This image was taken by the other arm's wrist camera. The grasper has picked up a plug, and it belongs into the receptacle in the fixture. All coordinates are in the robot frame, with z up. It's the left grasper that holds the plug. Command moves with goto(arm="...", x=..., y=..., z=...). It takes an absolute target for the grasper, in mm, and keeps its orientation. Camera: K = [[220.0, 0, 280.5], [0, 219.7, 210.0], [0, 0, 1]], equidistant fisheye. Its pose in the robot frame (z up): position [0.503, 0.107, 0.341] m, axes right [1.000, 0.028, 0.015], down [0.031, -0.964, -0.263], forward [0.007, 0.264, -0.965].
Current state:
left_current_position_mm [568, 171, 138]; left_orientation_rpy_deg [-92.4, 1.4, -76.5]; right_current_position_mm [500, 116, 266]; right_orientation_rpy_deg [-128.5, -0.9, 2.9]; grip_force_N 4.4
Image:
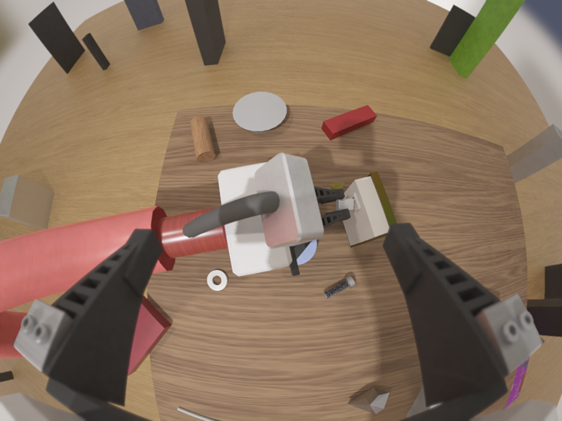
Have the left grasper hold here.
goto(arm="left", x=568, y=171, z=138)
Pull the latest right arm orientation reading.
[-128.5, -0.9, 2.9]
